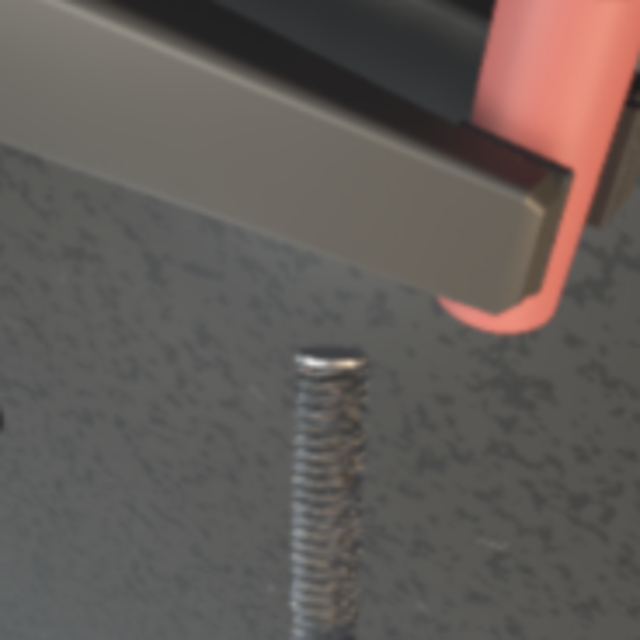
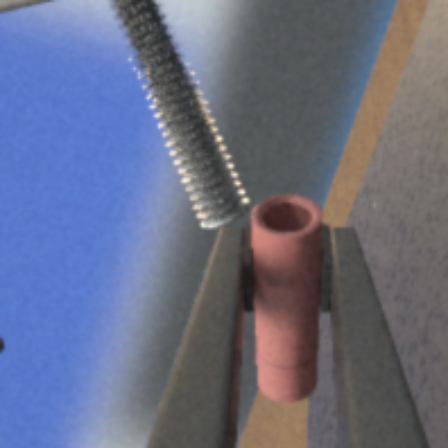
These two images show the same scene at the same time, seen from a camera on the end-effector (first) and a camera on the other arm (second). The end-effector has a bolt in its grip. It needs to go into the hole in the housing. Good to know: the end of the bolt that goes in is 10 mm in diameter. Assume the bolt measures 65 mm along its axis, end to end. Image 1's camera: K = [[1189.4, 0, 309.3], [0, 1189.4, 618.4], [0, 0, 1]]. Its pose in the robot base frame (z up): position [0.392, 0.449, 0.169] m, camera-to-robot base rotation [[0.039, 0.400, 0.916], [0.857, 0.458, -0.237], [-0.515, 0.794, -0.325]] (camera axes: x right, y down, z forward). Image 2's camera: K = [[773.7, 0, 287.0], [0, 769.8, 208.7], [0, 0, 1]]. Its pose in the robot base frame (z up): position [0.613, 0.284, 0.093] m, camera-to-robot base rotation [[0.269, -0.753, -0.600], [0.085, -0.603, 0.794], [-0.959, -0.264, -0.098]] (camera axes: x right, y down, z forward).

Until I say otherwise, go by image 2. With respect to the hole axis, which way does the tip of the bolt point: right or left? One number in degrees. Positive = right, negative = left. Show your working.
Tip at [226, 217]
30 mm back along its center line: [163, 69]
If it were straight, that would be at [217, 76]
The difference has a component of 58.9 px left
At about 5.77 px/mm, that's 58.9 / 5.77 = 10.2 mm
Its tail end leans asin(10.2 / 30) = 20° that way, so its tip points right
So: 20
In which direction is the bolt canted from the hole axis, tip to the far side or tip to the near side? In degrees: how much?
22° to the near side
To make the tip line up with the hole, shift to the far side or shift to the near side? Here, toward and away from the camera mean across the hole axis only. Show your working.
Image 2: tip at [226, 217], hole at [287, 213]
Image 1: tip at [332, 352], hole at [494, 294]
Let g be the gap along the axis, d the offset away from image 2's camera, and s the offset to the right in image 2
s ≈ -12.2 mm
In image 2 it looks -0.6 mm out along the axis: 0.79 g + 0.61 d + 0.03 s = -0.6
In image 1 it looks -18.3 mm across the axis (right is positive): 0.92 d + 0.39 s = -18.3
Solving: g = 11.1 mm, d = -14.7 mm
So: far side
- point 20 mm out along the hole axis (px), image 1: [462, 412]
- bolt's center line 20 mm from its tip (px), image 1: [327, 499]
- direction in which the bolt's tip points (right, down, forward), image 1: [0.03, -0.91, -0.41]
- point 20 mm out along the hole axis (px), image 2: [287, 134]
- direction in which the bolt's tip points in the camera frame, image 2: [0.36, 0.90, 0.26]
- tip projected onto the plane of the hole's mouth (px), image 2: [229, 260]
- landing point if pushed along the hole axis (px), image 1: [342, 284]
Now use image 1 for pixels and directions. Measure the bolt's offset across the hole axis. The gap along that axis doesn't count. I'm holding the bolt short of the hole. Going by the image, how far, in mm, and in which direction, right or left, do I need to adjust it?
18.7 mm, right
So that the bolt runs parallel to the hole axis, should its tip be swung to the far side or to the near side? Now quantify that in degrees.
28° to the near side
